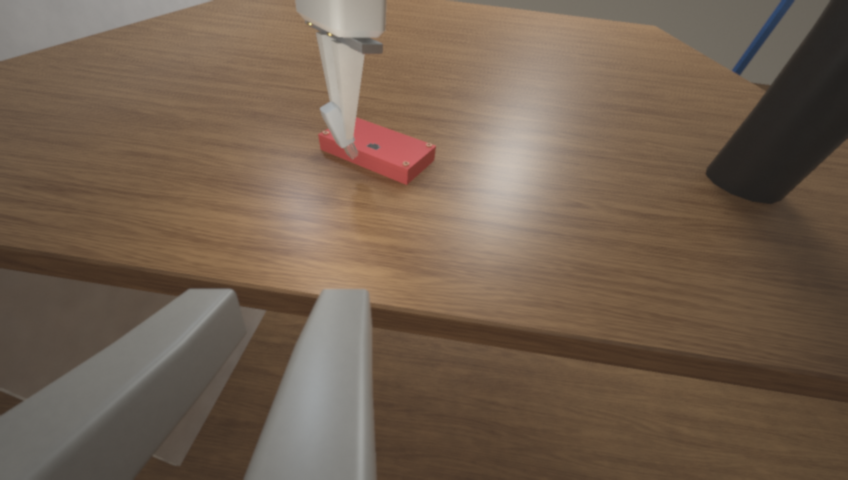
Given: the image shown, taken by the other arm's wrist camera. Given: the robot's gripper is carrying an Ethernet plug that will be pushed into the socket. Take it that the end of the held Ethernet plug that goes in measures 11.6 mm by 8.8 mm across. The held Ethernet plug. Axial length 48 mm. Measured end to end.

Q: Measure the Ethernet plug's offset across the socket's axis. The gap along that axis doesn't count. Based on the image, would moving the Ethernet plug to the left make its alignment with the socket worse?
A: Yes
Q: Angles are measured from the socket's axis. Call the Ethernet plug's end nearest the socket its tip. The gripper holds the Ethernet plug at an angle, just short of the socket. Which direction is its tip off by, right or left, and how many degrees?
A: Right, 19 degrees
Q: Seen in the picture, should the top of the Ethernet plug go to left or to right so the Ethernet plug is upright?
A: right
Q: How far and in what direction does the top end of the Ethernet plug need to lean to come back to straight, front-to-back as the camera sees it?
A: 5° away from the camera
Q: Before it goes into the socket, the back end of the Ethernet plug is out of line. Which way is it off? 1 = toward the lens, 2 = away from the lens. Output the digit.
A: 1
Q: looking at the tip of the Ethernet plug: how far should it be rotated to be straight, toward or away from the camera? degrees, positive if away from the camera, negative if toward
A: -5°
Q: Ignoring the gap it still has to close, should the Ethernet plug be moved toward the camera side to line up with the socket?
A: No
